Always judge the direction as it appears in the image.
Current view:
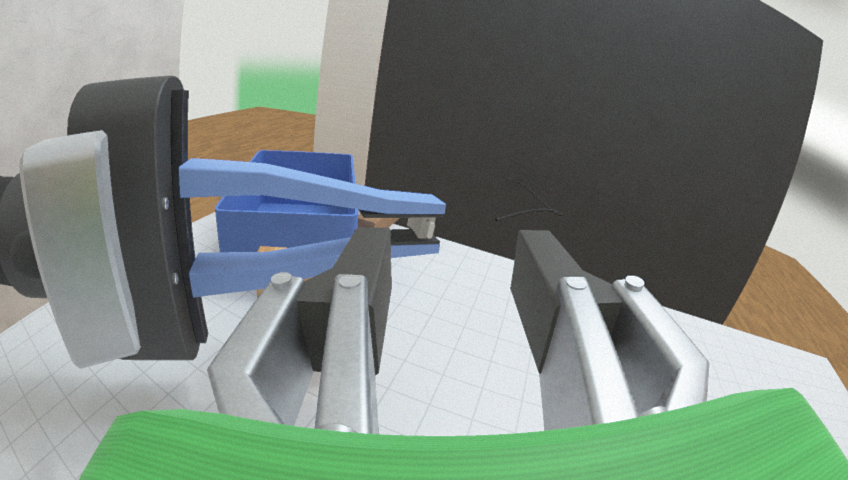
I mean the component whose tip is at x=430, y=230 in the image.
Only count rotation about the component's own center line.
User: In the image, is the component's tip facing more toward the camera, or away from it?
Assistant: Toward
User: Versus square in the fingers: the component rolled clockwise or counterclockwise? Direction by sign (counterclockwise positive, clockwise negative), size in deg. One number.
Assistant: -7
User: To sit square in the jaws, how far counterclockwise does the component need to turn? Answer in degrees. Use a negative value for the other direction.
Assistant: 7
